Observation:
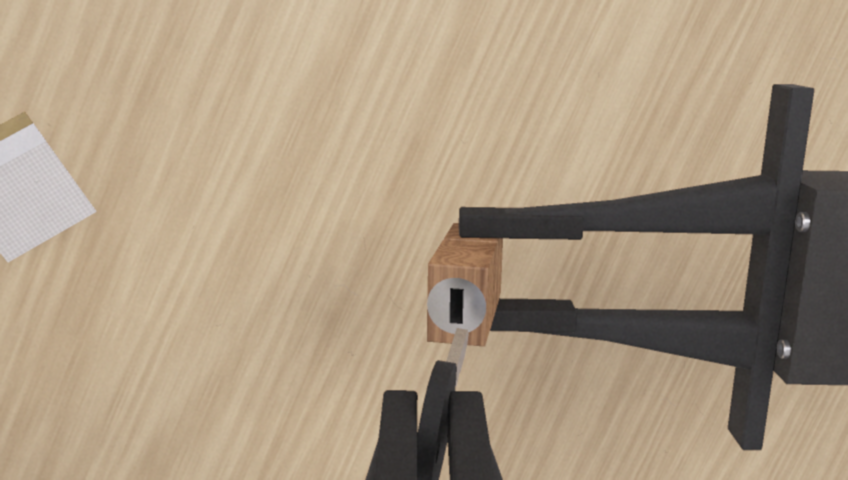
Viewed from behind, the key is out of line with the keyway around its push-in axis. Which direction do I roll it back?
Counterclockwise

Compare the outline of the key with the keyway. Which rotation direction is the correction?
Counterclockwise

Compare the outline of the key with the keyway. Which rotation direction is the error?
Clockwise

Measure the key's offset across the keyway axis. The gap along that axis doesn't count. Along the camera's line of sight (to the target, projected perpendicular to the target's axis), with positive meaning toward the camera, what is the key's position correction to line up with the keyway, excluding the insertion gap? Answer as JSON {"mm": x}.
{"mm": 1.8}

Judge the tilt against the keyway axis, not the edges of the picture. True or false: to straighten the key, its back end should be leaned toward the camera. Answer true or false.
true

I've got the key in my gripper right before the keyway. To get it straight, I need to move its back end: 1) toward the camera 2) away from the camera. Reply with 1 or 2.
1

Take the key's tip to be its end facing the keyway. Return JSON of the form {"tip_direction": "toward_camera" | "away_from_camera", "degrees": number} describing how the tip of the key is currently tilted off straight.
{"tip_direction": "toward_camera", "degrees": 7}

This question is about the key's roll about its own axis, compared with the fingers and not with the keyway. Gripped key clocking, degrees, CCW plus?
-4°

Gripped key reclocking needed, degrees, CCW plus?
+4°

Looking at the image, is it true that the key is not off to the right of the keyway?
No

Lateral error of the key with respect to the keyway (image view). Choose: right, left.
Right

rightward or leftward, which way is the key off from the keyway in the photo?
rightward
